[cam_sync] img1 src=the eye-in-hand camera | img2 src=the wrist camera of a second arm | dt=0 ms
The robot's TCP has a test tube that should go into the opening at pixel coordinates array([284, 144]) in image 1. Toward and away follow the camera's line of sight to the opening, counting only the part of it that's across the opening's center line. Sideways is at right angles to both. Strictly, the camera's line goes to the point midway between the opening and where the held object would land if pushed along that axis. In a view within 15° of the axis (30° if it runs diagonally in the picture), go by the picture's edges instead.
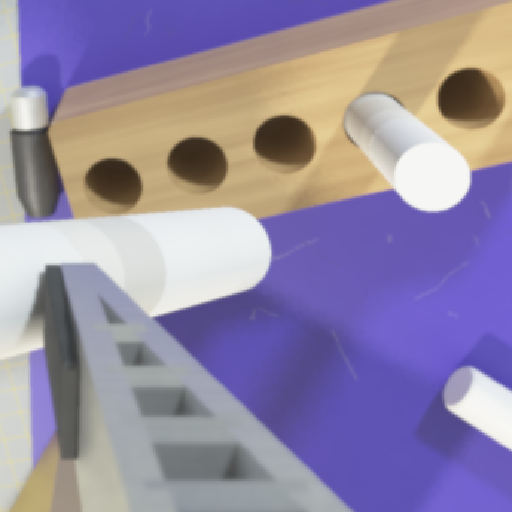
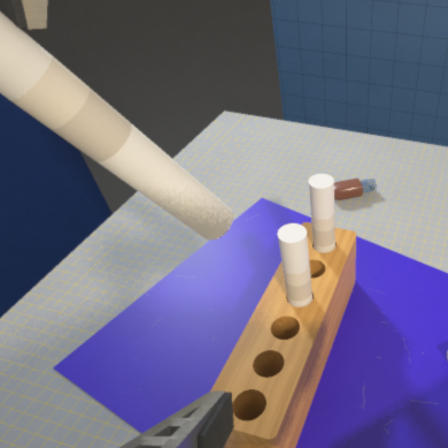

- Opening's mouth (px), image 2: [285, 327]
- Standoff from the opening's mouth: 91 mm
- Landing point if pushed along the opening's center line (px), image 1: [202, 130]
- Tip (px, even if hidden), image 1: [231, 248]
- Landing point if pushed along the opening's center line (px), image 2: [255, 353]
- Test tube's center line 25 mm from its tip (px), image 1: [177, 258]
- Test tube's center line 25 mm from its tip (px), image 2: [168, 185]
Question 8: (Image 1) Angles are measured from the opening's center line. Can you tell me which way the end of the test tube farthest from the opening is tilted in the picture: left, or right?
Left
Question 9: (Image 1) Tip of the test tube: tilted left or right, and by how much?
Right by 18°
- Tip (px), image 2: [218, 224]
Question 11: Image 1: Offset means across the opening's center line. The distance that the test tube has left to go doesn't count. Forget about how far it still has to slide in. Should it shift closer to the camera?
No
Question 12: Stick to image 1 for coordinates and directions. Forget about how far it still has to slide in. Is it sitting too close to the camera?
Yes
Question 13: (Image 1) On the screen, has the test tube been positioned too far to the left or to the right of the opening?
It has been positioned too far to the left.
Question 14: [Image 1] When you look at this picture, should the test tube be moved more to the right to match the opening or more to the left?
right
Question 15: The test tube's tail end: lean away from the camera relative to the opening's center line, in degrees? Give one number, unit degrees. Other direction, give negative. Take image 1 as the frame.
-23
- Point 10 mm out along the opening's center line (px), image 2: [283, 317]
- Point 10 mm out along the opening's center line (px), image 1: [289, 153]
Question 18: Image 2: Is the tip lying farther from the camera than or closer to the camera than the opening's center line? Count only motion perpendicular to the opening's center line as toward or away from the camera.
Closer
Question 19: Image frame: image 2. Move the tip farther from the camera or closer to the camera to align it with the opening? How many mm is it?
12 mm farther
